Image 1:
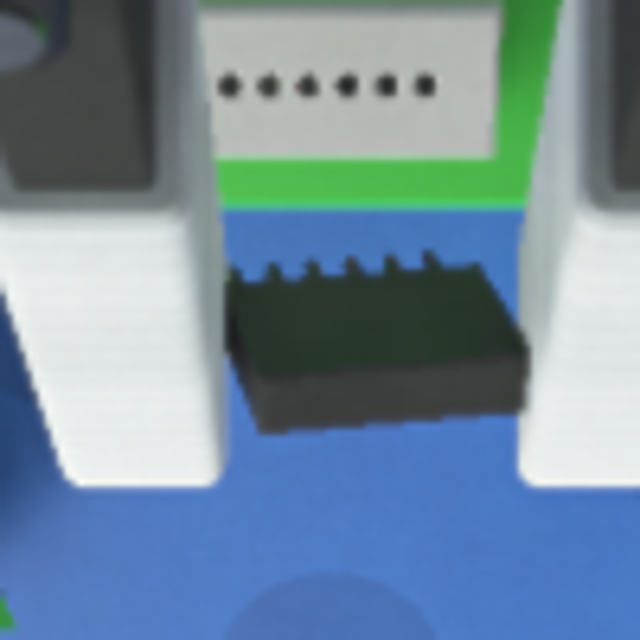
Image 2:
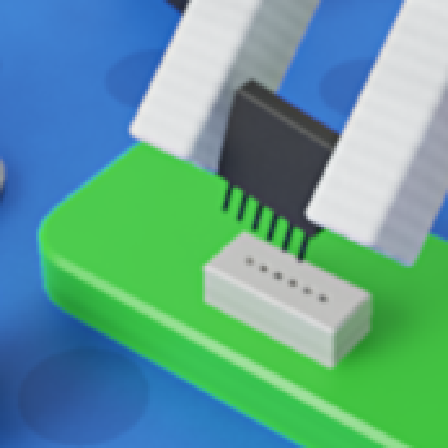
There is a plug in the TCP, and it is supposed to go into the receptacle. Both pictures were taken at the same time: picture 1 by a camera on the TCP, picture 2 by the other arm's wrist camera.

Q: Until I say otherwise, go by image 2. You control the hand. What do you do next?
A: Tilt the plug's rear end 11° to the left and 2° away from the viewer, pivoting on its leading end. Move the plug 3.4 mm to the right and 5.1 mm away from the viewer. Then slide it straight in.
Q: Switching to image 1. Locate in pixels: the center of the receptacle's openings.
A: (328, 86)
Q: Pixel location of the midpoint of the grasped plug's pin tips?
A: (331, 265)
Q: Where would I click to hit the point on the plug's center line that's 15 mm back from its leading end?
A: (377, 355)
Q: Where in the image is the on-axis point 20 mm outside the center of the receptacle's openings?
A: (327, 218)
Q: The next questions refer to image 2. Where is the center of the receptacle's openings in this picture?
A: (286, 279)
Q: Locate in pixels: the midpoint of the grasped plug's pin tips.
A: (261, 234)
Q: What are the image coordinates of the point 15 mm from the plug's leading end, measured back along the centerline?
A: (284, 151)
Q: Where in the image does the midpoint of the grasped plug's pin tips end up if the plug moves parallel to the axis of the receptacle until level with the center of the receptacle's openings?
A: (262, 304)
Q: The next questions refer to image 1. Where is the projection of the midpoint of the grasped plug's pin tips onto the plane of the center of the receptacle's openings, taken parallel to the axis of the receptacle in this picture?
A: (331, 181)
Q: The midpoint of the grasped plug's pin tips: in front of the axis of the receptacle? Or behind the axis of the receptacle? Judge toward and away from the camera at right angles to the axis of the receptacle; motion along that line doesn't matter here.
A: behind
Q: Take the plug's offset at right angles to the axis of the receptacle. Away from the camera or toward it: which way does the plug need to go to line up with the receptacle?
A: toward
